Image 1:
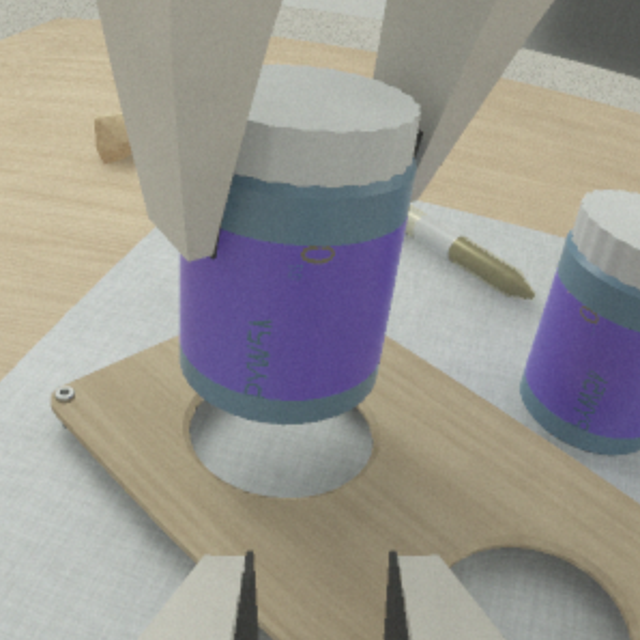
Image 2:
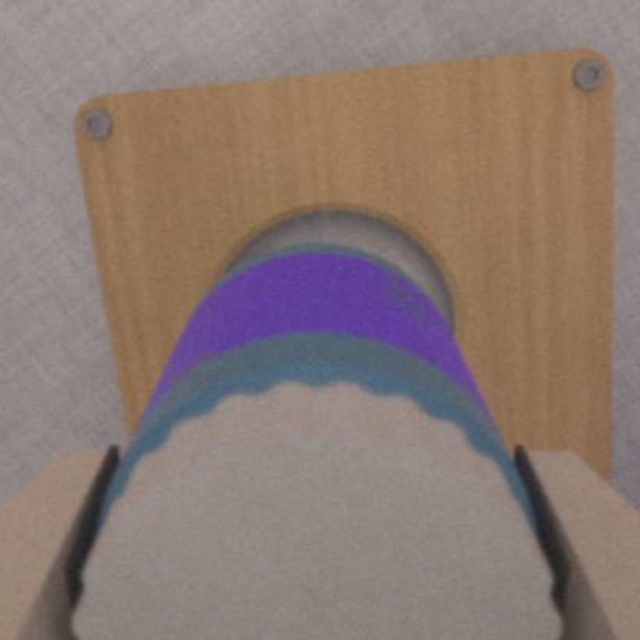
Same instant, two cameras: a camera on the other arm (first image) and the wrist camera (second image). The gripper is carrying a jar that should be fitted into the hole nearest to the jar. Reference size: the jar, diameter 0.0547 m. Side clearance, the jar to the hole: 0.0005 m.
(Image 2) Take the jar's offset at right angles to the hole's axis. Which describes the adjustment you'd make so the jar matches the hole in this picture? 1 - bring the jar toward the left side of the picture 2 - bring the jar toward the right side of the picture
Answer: 2
